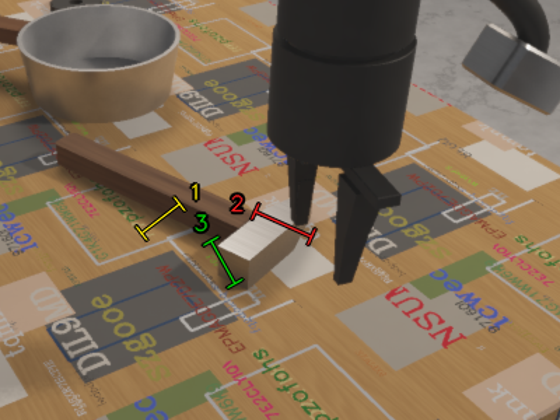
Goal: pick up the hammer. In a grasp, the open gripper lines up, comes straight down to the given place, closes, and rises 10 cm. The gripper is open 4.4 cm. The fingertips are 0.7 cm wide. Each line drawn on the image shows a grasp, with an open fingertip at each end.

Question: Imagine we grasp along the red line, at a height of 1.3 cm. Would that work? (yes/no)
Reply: yes
